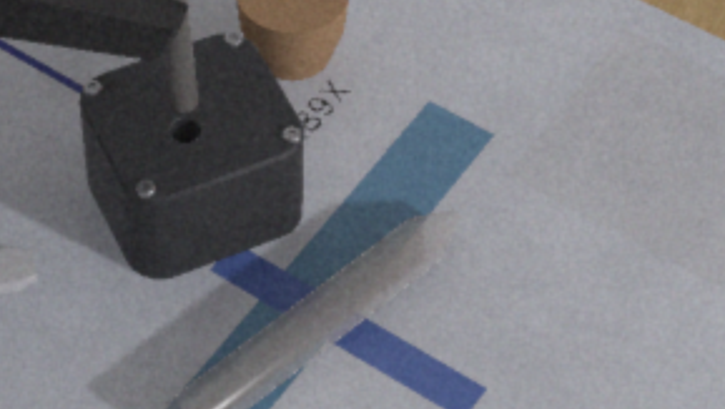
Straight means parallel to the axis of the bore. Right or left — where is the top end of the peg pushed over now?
It is pushed over to the left.
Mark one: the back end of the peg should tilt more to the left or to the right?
right
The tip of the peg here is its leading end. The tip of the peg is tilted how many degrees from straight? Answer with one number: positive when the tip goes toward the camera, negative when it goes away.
+9°
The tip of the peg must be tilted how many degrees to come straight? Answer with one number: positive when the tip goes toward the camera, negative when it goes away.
-9°
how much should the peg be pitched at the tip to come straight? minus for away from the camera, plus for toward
-9°
